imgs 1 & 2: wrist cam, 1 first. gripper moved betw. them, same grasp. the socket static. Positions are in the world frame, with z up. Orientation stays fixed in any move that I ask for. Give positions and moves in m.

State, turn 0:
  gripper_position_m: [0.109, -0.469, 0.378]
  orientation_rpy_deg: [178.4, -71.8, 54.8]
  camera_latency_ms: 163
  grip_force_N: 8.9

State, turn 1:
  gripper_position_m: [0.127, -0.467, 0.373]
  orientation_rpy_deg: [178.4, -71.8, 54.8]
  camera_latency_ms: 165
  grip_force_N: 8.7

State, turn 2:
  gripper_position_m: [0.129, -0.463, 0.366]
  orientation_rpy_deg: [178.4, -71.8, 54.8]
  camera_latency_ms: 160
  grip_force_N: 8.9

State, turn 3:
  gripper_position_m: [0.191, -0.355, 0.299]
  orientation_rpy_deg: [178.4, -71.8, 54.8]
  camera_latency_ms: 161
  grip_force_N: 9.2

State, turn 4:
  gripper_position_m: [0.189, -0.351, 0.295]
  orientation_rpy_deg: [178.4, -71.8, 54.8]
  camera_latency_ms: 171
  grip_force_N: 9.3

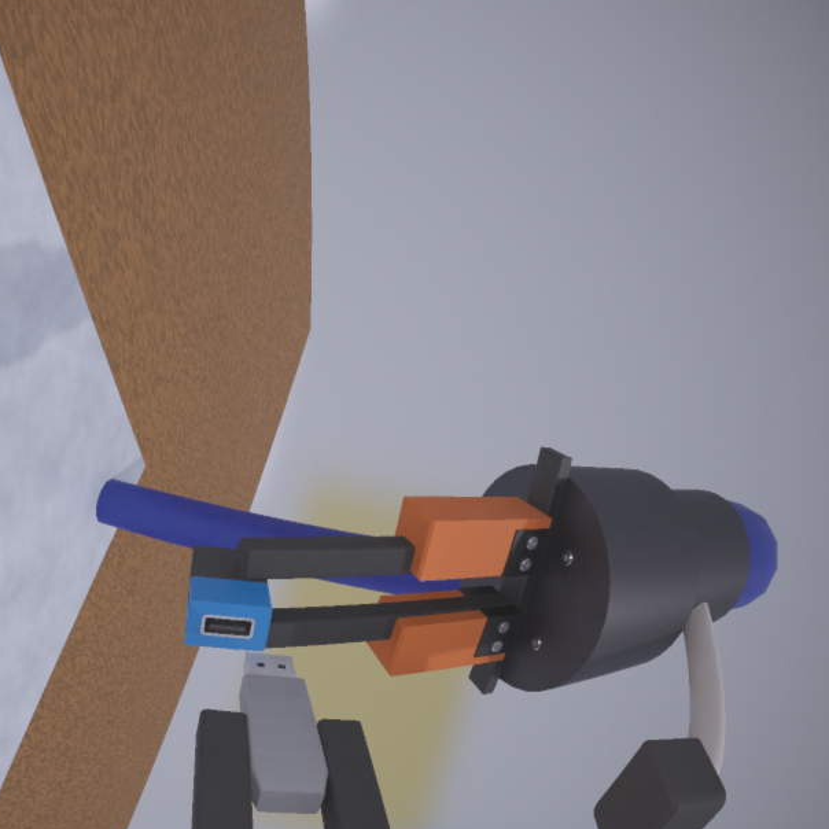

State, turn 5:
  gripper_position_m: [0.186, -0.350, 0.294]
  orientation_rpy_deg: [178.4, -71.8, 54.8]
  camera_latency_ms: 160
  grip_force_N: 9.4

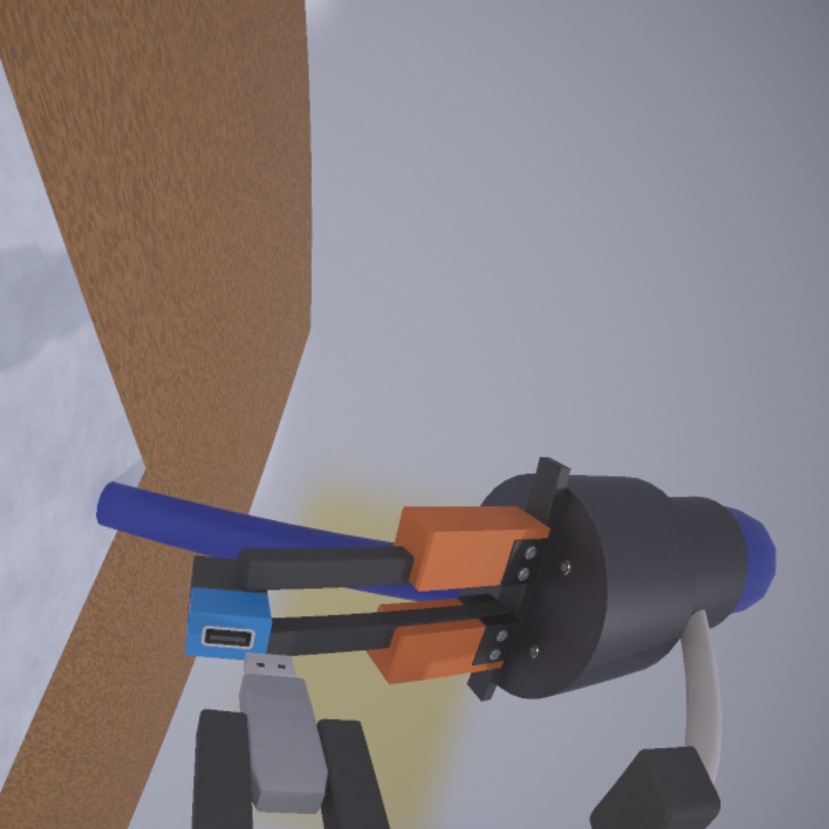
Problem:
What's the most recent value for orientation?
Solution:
[178.4, -71.8, 54.8]

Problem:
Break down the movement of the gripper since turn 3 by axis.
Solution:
[-0.005, 0.005, -0.005]
